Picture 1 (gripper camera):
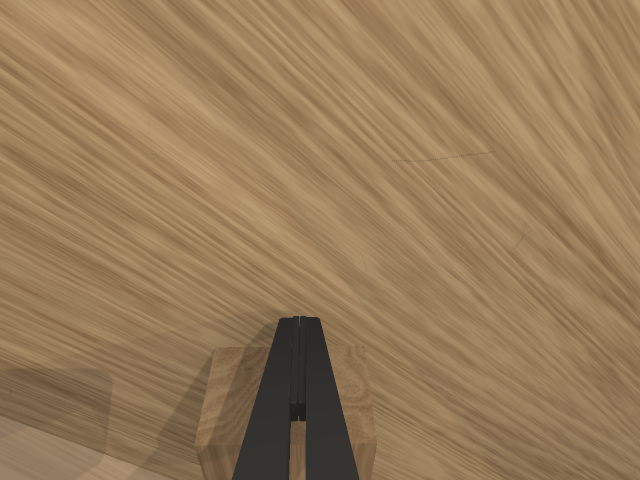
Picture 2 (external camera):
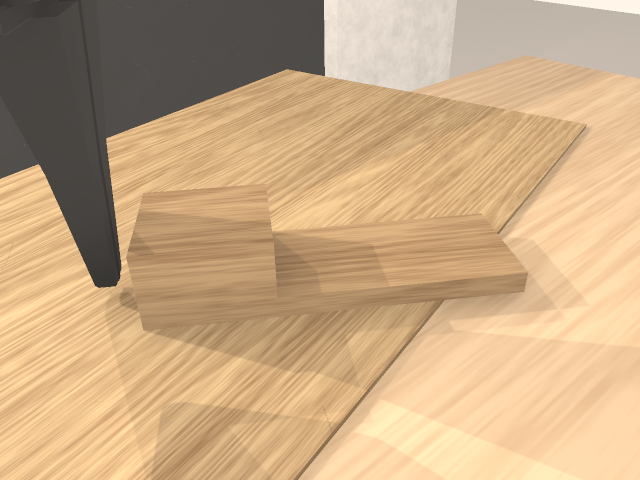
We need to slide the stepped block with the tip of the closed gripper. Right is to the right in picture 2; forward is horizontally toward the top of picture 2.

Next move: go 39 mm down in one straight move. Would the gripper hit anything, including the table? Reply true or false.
true
